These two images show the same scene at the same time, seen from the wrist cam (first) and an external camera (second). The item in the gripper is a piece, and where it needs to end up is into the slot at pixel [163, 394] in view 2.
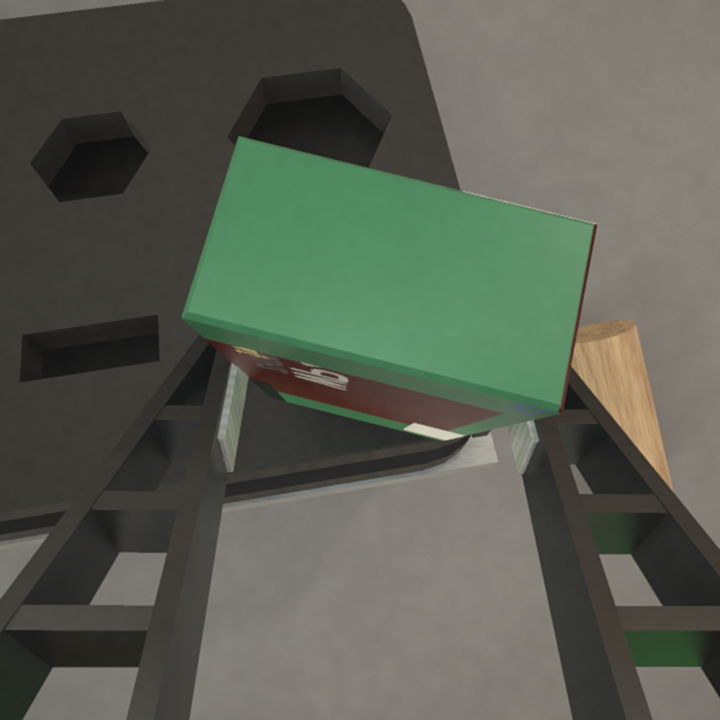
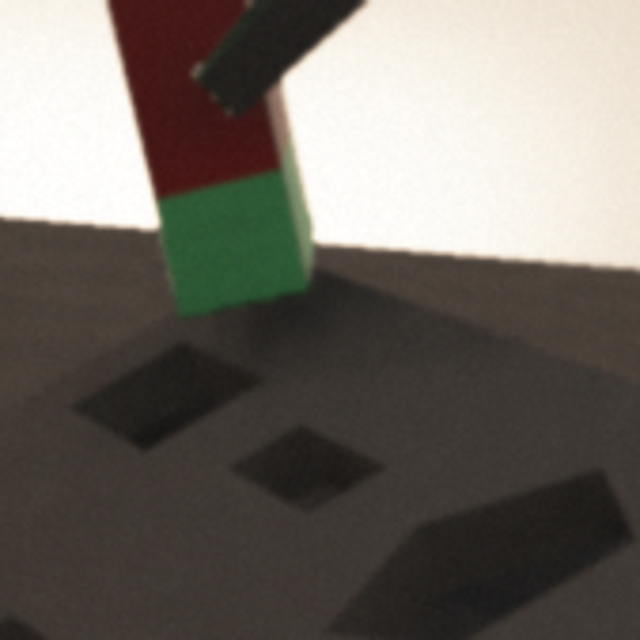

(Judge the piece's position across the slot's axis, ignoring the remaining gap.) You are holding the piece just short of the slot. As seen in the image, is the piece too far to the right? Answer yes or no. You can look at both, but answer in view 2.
Yes
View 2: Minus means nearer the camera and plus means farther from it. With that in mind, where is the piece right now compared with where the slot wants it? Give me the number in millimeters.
+5.5 mm
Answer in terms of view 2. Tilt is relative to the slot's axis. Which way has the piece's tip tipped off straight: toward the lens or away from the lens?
Toward the lens, by 3°.
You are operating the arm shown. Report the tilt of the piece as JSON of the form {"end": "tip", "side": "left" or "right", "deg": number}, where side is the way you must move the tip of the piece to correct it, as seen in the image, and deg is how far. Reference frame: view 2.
{"end": "tip", "side": "right", "deg": 11}
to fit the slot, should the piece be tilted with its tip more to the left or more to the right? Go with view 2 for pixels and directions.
right
